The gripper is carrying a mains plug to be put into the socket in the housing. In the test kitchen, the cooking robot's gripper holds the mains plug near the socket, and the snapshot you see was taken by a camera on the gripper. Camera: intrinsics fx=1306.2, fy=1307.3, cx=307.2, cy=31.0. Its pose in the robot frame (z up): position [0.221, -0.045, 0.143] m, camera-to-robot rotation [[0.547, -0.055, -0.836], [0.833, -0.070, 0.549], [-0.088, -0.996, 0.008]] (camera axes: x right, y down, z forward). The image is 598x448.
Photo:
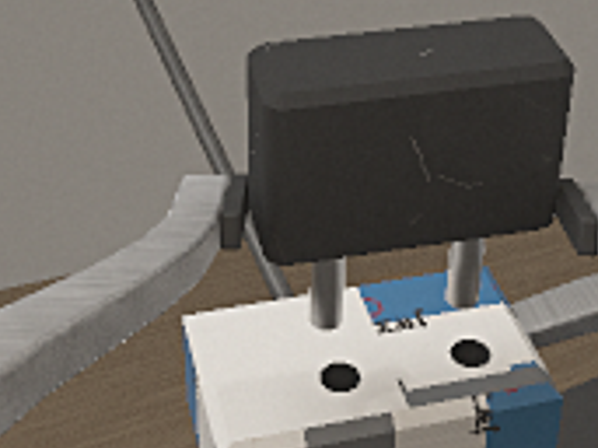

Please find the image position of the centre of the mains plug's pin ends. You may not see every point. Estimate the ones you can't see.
[394, 311]

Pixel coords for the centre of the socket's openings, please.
[406, 365]

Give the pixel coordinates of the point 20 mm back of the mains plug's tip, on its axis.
[402, 192]

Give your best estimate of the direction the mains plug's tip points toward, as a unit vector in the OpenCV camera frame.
[-0.01, 0.86, 0.51]

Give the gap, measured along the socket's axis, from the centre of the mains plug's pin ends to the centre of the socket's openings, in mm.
10.2

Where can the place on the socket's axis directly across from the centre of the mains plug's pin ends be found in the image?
[409, 308]

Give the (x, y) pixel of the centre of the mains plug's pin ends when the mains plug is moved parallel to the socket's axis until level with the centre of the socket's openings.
[391, 368]

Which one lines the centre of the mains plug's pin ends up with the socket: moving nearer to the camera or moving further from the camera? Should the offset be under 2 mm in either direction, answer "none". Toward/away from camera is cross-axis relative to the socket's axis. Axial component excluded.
none

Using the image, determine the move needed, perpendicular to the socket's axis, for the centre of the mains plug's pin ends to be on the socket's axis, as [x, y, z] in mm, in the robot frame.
[0.7, 1.9, 0.1]

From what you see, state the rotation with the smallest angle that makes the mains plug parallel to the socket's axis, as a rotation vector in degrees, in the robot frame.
[0, -1, 0]

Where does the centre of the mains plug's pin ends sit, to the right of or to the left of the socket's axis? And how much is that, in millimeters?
1.9 mm left

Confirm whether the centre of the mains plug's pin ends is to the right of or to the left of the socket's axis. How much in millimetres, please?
1.9 mm left

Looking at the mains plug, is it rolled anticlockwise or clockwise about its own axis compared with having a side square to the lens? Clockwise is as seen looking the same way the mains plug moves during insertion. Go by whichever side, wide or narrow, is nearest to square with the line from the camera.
Anticlockwise

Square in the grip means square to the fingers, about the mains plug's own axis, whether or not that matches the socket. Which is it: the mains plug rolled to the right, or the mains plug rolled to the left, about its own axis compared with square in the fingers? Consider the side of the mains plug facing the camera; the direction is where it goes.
Right

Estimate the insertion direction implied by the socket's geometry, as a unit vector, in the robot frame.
[-0.47, 0.21, -0.86]

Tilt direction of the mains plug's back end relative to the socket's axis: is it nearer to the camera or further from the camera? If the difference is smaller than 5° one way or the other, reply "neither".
neither

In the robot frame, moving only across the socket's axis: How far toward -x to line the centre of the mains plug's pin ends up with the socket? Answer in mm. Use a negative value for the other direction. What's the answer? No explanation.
-0.7
